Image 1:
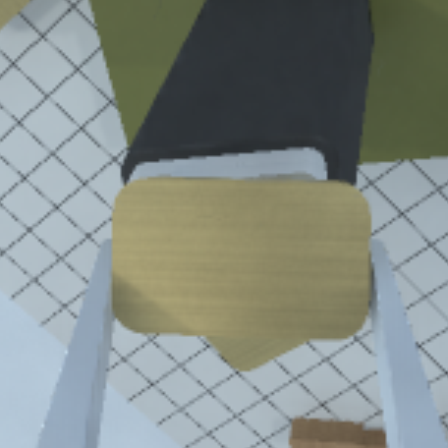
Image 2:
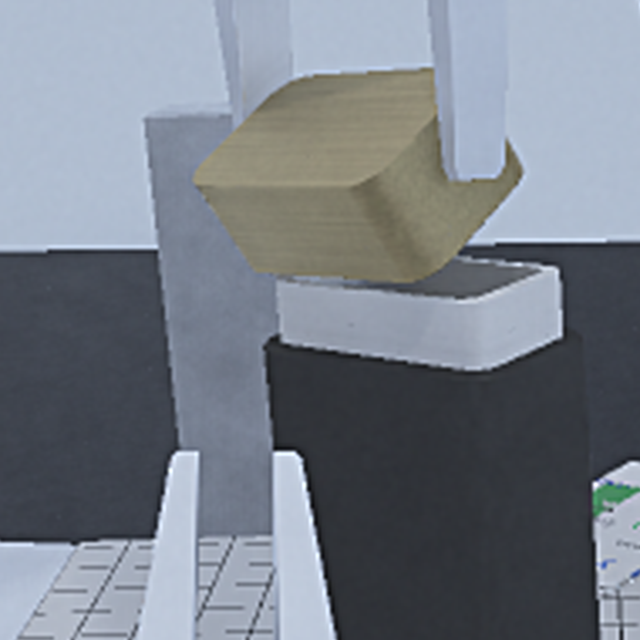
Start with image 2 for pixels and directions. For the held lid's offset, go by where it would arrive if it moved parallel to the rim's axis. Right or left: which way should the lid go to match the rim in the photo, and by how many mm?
Right, 3.3 mm
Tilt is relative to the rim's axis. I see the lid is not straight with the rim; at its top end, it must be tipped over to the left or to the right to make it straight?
It must be tipped to the right.
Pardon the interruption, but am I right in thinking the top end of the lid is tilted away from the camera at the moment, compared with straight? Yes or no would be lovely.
No
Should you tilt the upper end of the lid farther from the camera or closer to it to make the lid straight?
farther
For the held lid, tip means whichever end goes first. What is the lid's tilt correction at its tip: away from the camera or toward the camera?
The tip needs 17° toward the camera.
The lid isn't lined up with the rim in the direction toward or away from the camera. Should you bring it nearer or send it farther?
Nearer
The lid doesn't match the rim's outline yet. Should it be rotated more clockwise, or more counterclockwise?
It should be rotated more counterclockwise.
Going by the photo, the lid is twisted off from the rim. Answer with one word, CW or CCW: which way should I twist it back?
CCW
